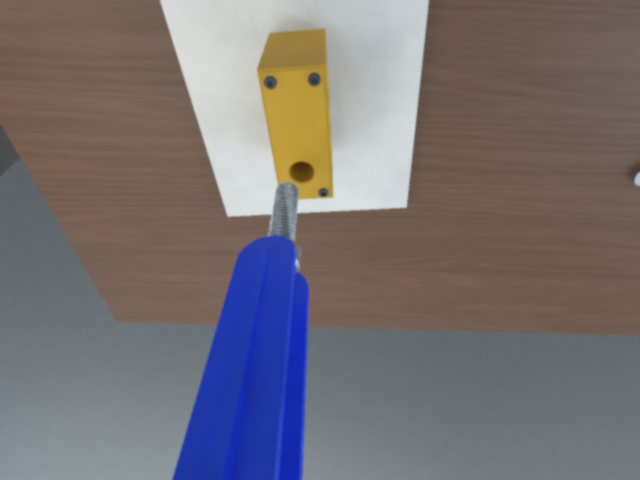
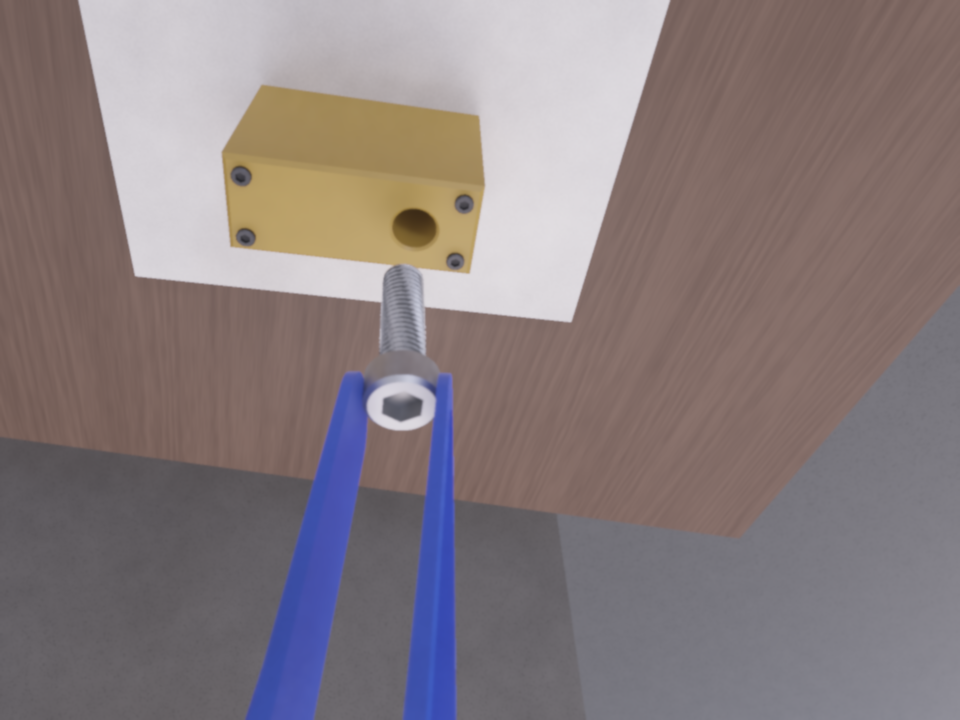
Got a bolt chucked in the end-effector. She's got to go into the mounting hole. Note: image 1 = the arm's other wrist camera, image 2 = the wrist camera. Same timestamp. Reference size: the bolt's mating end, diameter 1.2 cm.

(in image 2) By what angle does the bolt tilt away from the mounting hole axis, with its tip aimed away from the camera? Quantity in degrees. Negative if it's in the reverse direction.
-1
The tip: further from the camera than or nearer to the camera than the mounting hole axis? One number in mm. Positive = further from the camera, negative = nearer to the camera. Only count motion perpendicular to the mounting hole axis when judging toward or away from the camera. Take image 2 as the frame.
6.2
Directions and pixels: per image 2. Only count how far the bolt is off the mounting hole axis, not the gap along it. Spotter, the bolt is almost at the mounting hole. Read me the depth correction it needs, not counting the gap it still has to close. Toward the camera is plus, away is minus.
+6.2 mm
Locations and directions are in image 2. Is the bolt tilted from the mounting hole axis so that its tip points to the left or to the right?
left
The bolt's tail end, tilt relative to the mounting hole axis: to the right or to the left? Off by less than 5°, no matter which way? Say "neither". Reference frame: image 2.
neither
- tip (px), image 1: (287, 190)
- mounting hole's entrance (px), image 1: (301, 172)
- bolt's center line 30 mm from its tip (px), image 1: (281, 233)
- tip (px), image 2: (403, 279)
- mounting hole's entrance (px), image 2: (414, 229)
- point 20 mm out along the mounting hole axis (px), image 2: (411, 266)
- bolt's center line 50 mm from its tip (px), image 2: (402, 406)
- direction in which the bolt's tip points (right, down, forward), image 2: [-0.08, -0.68, 0.73]
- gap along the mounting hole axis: 18.0 mm
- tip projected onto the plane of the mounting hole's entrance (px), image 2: (406, 246)
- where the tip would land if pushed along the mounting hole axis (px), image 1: (289, 170)
